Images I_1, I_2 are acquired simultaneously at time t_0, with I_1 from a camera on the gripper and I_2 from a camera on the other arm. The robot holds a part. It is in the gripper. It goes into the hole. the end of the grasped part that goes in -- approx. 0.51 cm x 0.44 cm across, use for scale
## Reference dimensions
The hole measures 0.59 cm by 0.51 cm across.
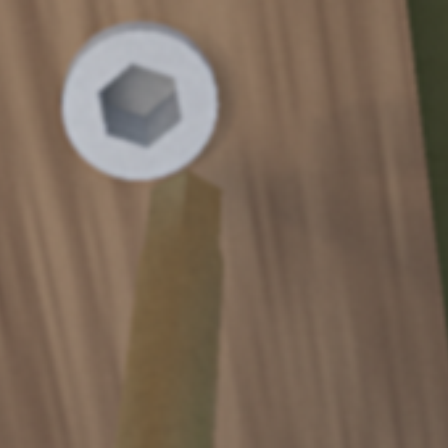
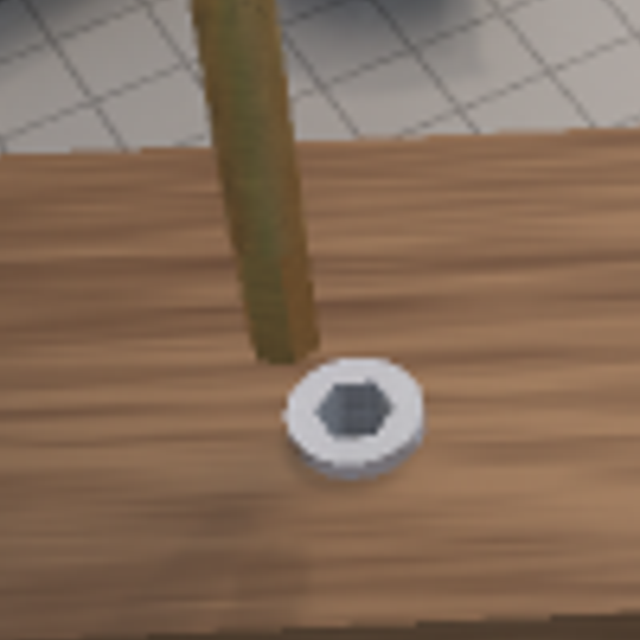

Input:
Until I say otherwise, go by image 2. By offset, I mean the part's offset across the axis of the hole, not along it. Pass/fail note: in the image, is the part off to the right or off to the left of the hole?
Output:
Off to the left
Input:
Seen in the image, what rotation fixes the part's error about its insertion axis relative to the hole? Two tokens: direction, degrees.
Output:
anticlockwise 11
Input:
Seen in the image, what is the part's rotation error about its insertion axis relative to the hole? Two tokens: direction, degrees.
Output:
clockwise 11
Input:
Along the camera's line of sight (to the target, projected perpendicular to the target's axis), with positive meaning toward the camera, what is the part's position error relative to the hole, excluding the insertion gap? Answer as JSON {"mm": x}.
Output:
{"mm": 1.3}
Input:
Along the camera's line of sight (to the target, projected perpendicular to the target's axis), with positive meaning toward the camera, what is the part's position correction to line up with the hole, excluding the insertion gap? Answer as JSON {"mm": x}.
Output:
{"mm": -1.3}
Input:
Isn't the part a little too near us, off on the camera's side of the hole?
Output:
Yes
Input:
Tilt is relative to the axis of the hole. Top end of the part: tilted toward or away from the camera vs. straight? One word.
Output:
away
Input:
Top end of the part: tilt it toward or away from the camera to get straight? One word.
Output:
toward
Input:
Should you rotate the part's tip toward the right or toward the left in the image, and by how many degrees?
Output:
Toward the right, 3°
